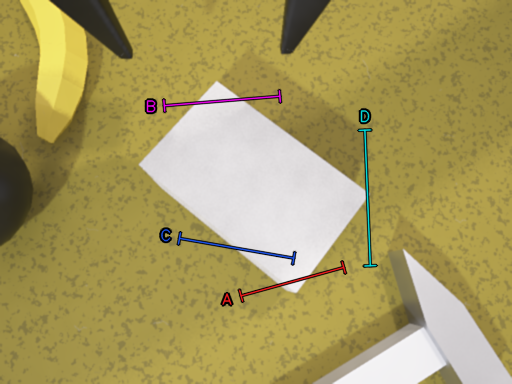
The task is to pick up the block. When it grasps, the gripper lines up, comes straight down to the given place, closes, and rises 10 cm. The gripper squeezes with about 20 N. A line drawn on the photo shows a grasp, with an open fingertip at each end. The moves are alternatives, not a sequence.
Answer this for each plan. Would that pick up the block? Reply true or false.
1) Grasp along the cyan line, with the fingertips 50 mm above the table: false
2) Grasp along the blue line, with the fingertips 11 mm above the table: false
